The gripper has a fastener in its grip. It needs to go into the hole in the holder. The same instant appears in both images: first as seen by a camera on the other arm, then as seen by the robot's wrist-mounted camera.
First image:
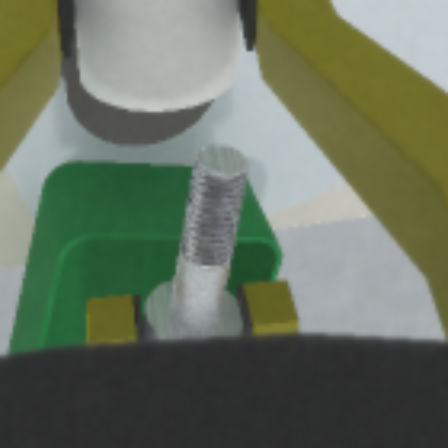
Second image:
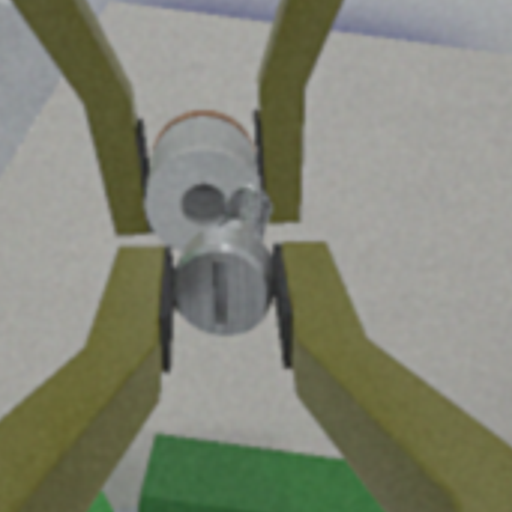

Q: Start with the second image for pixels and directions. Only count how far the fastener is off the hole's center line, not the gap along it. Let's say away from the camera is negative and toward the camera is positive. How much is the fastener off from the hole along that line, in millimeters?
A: +4.7 mm

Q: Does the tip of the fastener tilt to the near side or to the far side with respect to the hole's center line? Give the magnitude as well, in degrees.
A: 1° to the far side

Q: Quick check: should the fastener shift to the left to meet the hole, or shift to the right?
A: It should shift to the left.

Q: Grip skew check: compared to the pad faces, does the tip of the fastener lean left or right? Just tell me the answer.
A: Right
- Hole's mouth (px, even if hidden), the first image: [159, 68]
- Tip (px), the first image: [222, 158]
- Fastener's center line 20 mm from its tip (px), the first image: [202, 272]
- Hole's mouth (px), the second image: [204, 205]
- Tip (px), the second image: [249, 206]
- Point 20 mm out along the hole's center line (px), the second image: [204, 249]
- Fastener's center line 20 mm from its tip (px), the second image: [234, 252]
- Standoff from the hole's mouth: 12.6 mm
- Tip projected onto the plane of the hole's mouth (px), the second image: [246, 180]
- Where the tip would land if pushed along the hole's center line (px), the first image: [222, 81]

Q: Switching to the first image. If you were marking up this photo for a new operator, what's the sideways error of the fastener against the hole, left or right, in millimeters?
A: Right, 8.7 mm

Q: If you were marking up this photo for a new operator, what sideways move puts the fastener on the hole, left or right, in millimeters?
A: Left, 8.7 mm
